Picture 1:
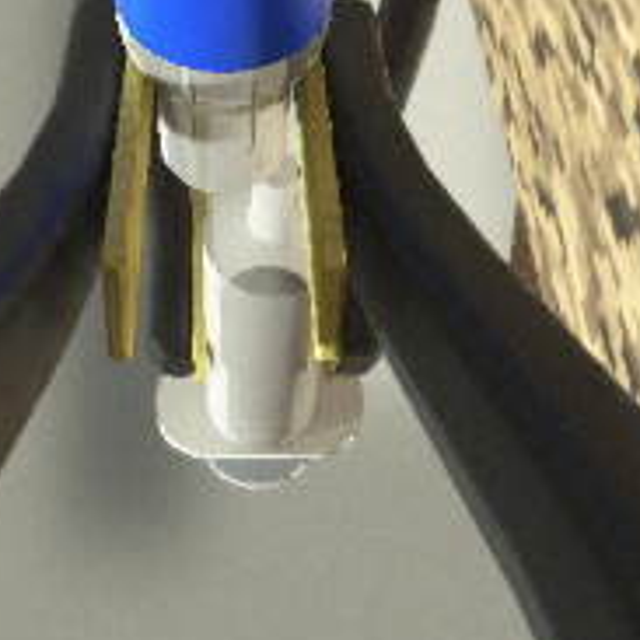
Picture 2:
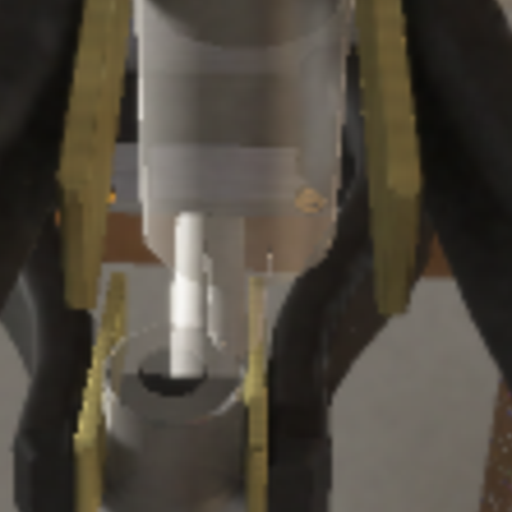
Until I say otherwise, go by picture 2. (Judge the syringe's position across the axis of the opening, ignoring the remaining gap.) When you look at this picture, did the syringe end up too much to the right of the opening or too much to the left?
right
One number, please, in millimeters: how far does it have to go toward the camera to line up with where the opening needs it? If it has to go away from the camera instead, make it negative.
+1 mm
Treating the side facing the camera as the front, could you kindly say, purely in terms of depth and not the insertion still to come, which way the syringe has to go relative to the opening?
Toward the front
